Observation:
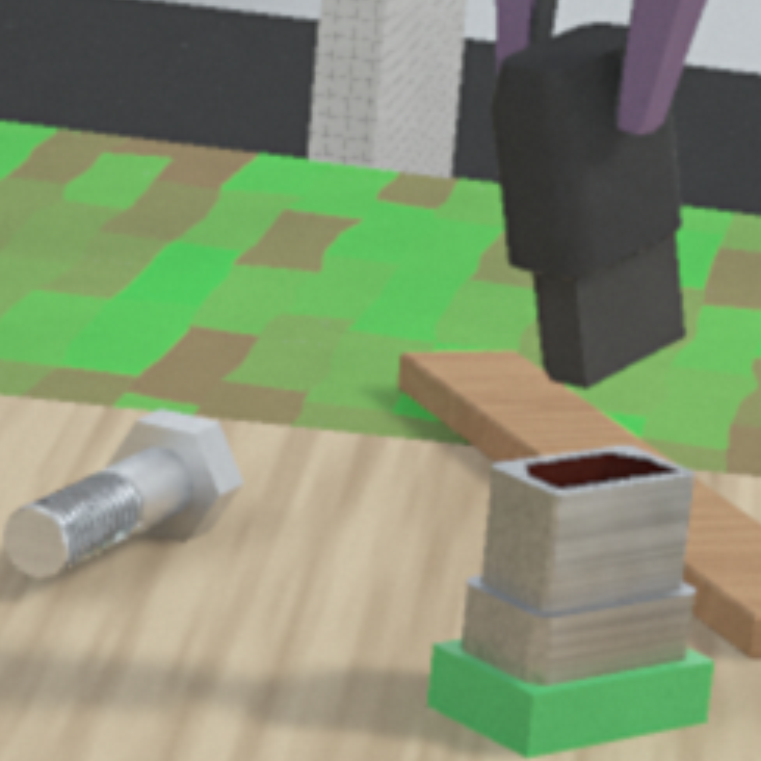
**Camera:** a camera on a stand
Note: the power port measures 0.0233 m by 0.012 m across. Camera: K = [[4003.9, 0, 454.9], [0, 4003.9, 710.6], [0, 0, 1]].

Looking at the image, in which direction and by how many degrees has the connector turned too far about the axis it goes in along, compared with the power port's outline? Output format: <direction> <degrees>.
counterclockwise 10

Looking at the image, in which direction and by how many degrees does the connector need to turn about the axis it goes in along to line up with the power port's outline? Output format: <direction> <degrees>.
clockwise 10

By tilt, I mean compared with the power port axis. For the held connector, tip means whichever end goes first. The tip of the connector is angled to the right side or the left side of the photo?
It is angled to the right side.

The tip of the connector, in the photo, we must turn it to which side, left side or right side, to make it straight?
left

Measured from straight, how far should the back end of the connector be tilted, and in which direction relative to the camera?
6°, away from the camera

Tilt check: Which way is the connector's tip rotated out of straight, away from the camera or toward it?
The tip is rotated 6° away from the camera.
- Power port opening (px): [594, 469]
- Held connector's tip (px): [607, 357]
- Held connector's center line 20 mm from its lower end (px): [594, 226]
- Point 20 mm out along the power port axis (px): [608, 336]
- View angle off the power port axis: 73 deg
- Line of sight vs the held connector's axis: 69 deg
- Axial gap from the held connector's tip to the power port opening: 16.8 mm
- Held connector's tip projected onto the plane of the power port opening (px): [595, 468]
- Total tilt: 13 deg
